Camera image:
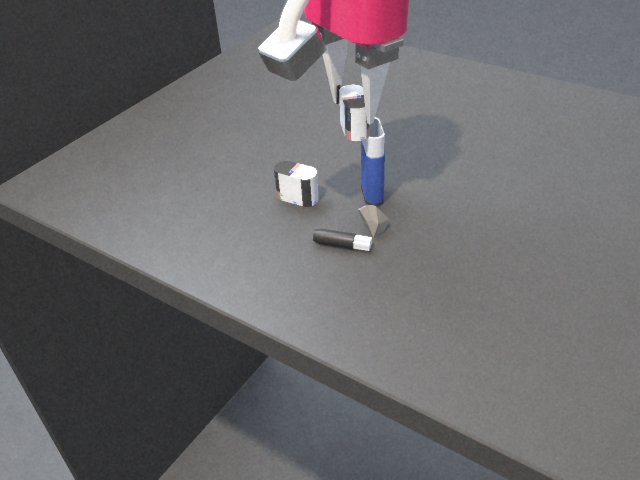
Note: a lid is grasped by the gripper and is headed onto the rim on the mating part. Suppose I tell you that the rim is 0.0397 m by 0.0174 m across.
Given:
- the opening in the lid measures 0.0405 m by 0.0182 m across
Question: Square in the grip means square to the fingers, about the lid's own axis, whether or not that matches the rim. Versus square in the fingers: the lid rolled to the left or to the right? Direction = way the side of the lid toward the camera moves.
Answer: Left
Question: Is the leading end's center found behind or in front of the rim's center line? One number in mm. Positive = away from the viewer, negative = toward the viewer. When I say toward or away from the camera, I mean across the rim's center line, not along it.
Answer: -2
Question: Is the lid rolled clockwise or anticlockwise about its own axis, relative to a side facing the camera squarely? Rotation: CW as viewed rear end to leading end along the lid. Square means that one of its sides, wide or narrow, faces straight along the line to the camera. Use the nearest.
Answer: Anticlockwise
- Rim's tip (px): [372, 127]
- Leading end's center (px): [354, 128]
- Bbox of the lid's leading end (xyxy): [340, 116, 369, 141]
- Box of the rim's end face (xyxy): [361, 116, 384, 138]
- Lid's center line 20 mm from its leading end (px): [354, 109]
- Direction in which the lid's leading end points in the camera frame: [0.05, 0.76, 0.65]
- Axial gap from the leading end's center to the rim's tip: 0 mm
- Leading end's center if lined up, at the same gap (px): [372, 127]
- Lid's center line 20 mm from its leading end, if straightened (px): [354, 109]
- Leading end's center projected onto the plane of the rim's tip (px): [354, 128]
